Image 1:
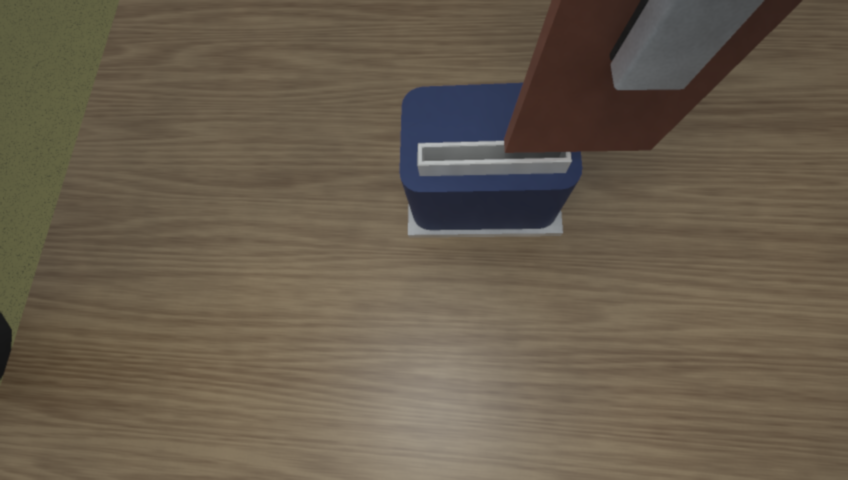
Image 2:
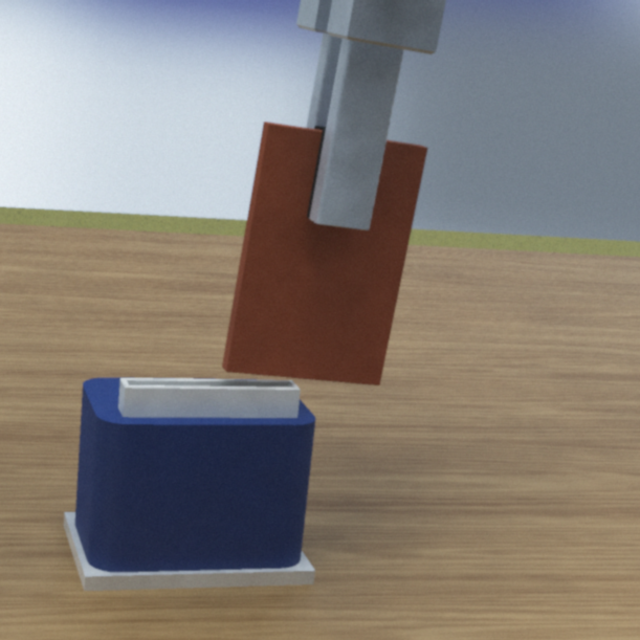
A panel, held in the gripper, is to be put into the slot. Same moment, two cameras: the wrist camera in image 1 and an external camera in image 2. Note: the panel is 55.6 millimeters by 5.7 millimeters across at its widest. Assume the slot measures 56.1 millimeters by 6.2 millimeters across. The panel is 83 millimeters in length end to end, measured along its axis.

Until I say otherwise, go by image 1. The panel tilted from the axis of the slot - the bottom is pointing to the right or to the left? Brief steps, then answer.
Bottom at (576, 145)
30 mm back along its center line: (607, 99)
If it were straight, that would be at (599, 99)
The difference has a component of 7.6 px to the right
At about 3.25 px/mm, that's 7.6 / 3.25 = 2.3 mm
Its top leans asin(2.3 / 30) = 4° that way, so its bottom points to the left
So: left
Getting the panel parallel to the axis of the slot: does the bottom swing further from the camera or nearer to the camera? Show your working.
If it were straight, the panel would be seen about 31° from end-on
It's seen about 34° from end-on
Its top leans 34 - 31 = 3° further from the camera, so its bottom points nearer to the camera
So: further
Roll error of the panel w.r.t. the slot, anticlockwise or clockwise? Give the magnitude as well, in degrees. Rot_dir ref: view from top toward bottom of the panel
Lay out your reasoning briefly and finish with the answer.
Across its bottom, its midline runs from (504, 146) to (649, 144)
Matched to the slot, that would run from (504, 144) to (649, 146)
So it's rolled about 2° anticlockwise
So: 2° anticlockwise
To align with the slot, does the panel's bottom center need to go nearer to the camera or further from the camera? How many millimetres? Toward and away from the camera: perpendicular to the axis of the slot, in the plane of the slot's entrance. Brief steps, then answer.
Image 1: bottom at (576, 145), slot at (493, 151)
Image 2: bottom at (301, 376), slot at (211, 383)
Let g be the gap along the axis, d the offset away from image 1's camera, and s the offset to the right in image 1
s ≈ 29.7 mm
In image 1 it looks 5.9 mm out along the axis: 0.46 g + 0.87 d - 0.16 s = 5.9
In image 2 it looks 4.8 mm out along the axis: 0.96 g + 0.29 d - 0.02 s = 4.8
Solving: g = 2.3 mm, d = 11.0 mm
So: 11.0 mm nearer
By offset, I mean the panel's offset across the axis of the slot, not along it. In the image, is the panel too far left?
No
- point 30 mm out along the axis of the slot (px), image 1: (498, 109)
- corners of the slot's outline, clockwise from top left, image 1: (422, 146), (565, 142), (566, 157), (421, 160)
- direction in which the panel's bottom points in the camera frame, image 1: [0.00, 0.29, 0.96]
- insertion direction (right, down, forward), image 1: [0.08, 0.28, 0.96]
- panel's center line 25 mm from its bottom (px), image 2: (315, 305)
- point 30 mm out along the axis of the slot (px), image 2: (218, 295)
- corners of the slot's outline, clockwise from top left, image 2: (126, 379), (289, 381), (294, 386), (129, 384)
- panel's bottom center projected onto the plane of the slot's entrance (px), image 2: (301, 383)
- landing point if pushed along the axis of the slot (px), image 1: (575, 148)
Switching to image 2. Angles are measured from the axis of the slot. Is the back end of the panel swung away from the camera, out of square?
Yes
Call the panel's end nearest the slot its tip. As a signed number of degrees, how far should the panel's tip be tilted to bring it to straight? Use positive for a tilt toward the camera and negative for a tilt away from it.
-2°
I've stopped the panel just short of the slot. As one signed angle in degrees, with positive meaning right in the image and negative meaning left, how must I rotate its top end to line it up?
-5°
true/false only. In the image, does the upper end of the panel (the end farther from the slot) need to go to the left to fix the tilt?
true
